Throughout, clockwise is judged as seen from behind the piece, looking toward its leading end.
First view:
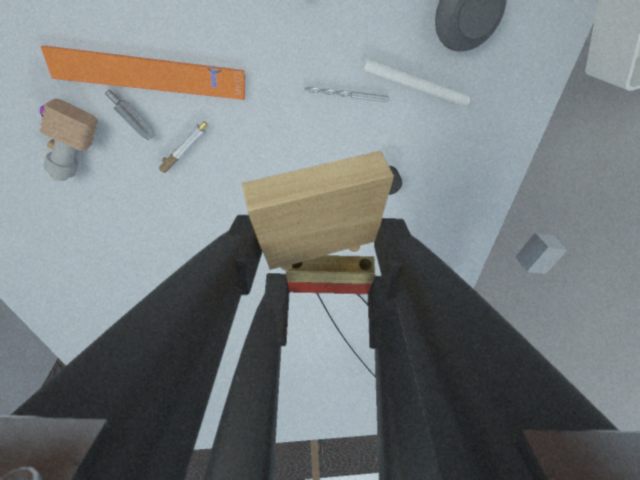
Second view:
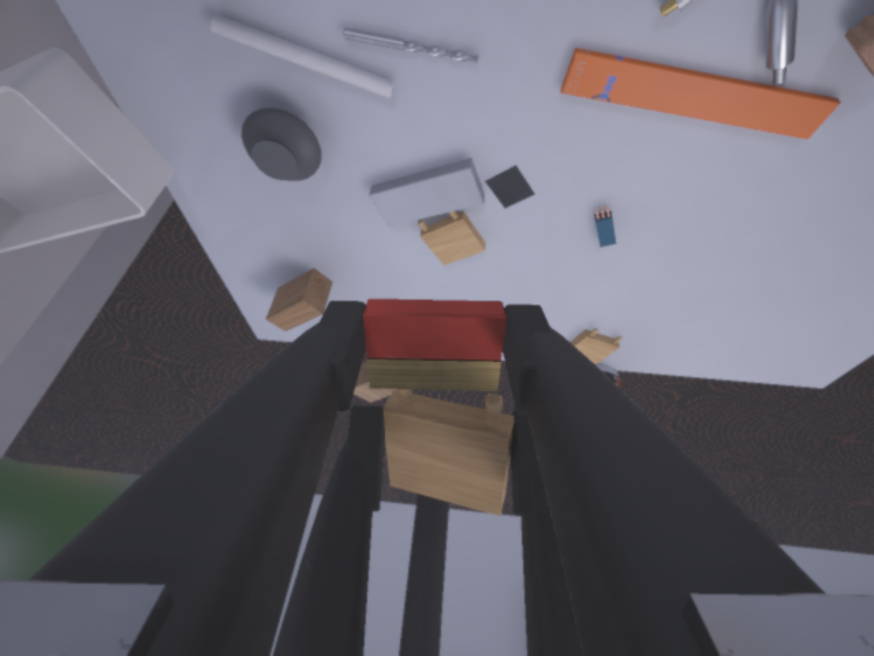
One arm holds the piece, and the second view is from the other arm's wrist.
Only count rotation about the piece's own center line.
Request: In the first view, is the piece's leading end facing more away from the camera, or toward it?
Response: Away
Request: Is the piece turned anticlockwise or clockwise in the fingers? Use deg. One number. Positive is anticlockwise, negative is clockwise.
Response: 17
